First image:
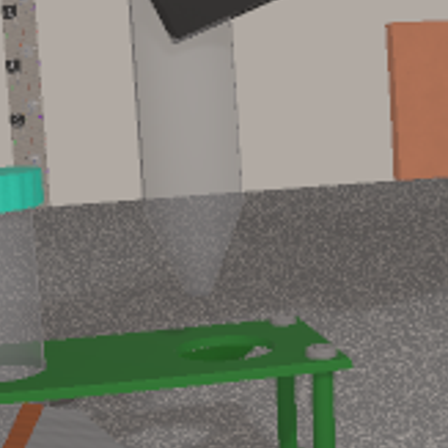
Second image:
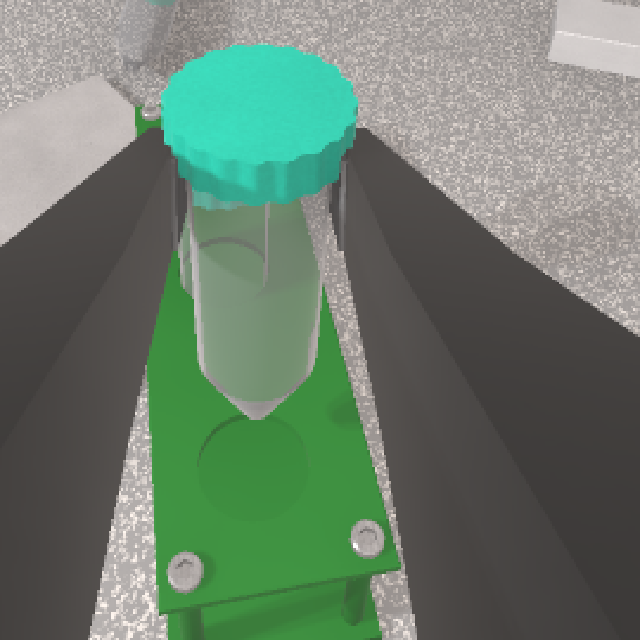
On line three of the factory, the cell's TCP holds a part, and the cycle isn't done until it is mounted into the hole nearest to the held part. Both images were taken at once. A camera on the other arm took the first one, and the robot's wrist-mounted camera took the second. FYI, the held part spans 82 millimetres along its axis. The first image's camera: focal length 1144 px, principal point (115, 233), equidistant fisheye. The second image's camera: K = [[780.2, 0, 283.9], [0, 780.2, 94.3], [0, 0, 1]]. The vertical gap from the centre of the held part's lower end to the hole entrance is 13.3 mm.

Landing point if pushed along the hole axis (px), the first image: (201, 348)
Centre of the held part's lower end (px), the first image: (198, 293)
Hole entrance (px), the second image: (253, 464)
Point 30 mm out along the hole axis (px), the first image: (217, 221)
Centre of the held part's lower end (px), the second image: (256, 406)
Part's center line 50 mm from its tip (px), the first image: (184, 77)
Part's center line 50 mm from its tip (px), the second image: (258, 244)
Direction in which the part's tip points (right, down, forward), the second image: [-0.03, 0.80, 0.60]
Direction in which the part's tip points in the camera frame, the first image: [0.07, 0.99, 0.14]
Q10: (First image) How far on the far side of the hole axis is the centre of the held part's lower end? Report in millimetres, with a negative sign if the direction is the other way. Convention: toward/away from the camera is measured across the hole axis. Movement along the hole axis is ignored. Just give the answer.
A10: 0.4
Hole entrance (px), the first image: (224, 347)
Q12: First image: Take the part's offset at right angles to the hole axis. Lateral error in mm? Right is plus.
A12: -5.4 mm
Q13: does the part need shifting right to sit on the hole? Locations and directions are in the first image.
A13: yes
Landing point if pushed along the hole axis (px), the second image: (256, 440)
